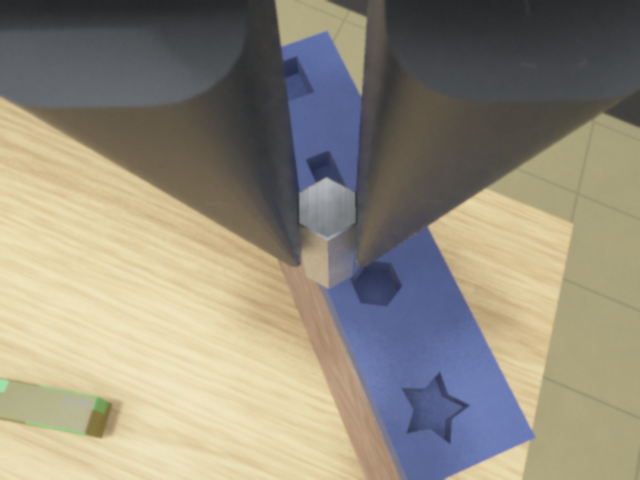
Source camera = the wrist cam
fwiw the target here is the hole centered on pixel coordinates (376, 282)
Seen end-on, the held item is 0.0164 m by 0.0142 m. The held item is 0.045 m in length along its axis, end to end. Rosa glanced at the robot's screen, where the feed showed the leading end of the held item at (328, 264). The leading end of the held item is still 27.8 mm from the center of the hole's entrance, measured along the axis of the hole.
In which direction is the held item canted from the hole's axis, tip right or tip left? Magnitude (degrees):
0 degrees
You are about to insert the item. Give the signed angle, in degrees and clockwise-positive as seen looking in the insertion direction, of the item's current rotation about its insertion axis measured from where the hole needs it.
+22°
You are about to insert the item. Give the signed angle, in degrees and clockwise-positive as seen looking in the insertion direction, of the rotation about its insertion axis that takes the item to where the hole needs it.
-22°
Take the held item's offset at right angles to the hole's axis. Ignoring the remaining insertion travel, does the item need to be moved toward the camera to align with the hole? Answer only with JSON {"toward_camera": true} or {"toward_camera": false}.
{"toward_camera": false}
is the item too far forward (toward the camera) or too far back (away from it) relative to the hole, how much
too far forward, 4 mm
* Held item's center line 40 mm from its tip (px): (327, 215)
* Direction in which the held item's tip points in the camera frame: [0.02, 0.34, 0.94]
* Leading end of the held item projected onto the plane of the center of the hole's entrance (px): (329, 286)
